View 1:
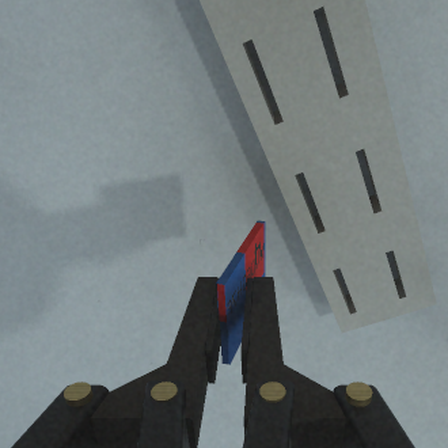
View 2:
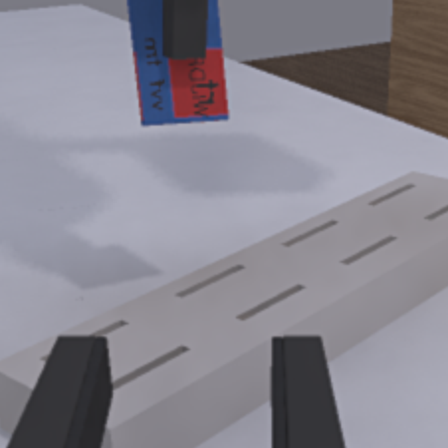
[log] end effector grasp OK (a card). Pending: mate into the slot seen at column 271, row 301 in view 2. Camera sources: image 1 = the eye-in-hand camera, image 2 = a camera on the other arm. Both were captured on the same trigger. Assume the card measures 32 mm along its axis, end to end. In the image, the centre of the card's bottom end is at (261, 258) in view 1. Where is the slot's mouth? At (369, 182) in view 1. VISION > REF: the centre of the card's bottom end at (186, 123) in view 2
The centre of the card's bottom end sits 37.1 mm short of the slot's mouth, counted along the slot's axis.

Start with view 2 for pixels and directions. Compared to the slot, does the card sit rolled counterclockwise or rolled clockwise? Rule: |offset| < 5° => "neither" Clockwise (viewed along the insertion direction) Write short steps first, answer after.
Across its leading end, its midline runs from (142, 126) to (227, 120)
Matched to the slot, that would run from (151, 124) to (218, 121)
So it's rolled about 22° clockwise
Answer: clockwise

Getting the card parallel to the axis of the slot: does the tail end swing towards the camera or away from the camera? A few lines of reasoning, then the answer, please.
If it were straight, the card would be seen about 75° from end-on
It's seen about 93° from end-on
Its tail end leans 93 - 75 = 18° away from the camera, so its leading end points towards the camera
Answer: towards

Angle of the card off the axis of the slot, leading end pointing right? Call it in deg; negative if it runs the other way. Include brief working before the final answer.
Leading end at (186, 123)
10 mm back along its center line: (181, 83)
If it were straight, that would be at (183, 83)
The difference has a component of 2.2 px left
At about 3.89 px/mm, that's 2.2 / 3.89 = 0.6 mm
Its tail end leans asin(0.6 / 10) = 3° that way, so its leading end points right
Answer: 3

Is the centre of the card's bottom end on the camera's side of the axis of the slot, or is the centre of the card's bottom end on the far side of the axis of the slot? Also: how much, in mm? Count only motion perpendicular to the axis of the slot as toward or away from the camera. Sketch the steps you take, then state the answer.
View 2: leading end at (186, 123), slot at (271, 301)
View 1: leading end at (261, 258), slot at (369, 182)
Let g be the gap along the axis, d the offset away from view 2's camera, and s the offset to the right in view 2
s ≈ -20.0 mm
In view 2 it looks 46.8 mm out along the axis: 0.9 g + 0.43 d + 0.02 s = 46.8
In view 1 it looks 6.5 mm out along the axis: 0.48 g - 0.69 d - 0.53 s = 6.5
Solving: g = 37.2 mm, d = 31.8 mm
Answer: far side, 31.8 mm
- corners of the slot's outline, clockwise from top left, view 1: (355, 151), (364, 148), (381, 211), (374, 213)
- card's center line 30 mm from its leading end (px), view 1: (226, 321)
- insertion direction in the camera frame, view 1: [-0.04, -0.63, 0.77]
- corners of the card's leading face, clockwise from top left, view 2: (141, 126), (144, 125), (229, 119), (226, 120)
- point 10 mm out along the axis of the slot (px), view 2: (271, 264)
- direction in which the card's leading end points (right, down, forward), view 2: [0.09, 0.97, 0.22]
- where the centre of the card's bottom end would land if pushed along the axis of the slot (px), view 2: (194, 255)
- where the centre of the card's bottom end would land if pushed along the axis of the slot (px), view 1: (259, 197)
